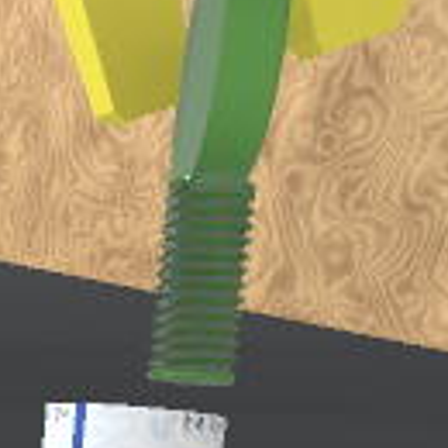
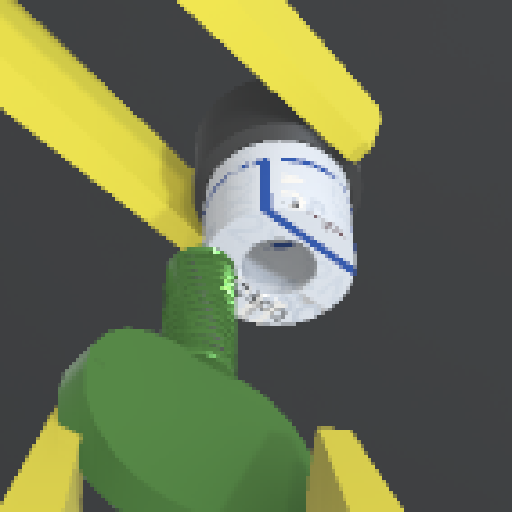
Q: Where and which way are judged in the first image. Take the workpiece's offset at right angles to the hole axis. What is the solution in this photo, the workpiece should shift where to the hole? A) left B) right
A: A

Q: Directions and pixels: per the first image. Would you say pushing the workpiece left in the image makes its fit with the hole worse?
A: No

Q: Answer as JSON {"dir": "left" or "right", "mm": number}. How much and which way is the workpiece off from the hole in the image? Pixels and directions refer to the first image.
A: {"dir": "right", "mm": 5}

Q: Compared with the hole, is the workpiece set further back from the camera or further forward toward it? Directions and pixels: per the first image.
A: Further forward
